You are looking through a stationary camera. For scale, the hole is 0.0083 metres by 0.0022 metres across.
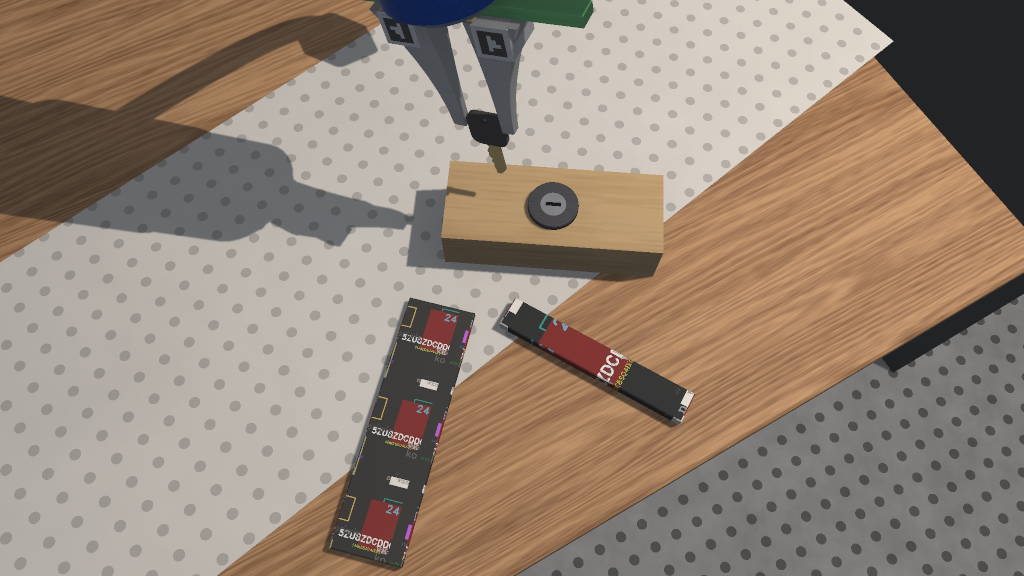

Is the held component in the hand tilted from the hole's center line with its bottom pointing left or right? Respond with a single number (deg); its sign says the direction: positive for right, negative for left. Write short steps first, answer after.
Bottom at (500, 171)
30 mm back along its center line: (488, 130)
If it were straight, that would be at (500, 140)
The difference has a component of 12.5 px left
At about 2.02 px/mm, that's 12.5 / 2.02 = 6.2 mm
Its top leans asin(6.2 / 30) = 12° that way, so its bottom points right
=> +12
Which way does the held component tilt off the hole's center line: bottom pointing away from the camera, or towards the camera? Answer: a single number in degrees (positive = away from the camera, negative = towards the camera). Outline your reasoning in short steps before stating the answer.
Bottom at (500, 171)
30 mm back along its center line: (488, 130)
If it were straight, that would be at (500, 140)
The difference has a component of 10.8 px away from the camera
At about 1.73 px/mm, that's 10.8 / 1.73 = 6.2 mm
Its top leans asin(6.2 / 30) = 12° that way, so its bottom points towards the camera
=> -12
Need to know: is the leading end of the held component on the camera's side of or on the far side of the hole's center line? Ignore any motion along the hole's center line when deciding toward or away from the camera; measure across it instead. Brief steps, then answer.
Bottom at (500, 171), hole at (553, 204)
Gap along the axis ≈ 18.1 mm
Pushed straight in, it lands at (500, 188)
Its miss has a component of 12.4 px away from the camera
Scale that way ≈ 1.61 px/mm
Offset = 12.4 / 1.61 = 7.7 mm
=> Far side
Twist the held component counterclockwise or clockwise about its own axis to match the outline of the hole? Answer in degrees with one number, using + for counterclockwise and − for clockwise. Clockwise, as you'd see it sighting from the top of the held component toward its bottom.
+19
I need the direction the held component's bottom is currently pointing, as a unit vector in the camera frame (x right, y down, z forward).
[0.18, 0.56, 0.81]
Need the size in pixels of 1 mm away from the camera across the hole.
1.6
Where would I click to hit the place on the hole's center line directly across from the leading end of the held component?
(555, 187)
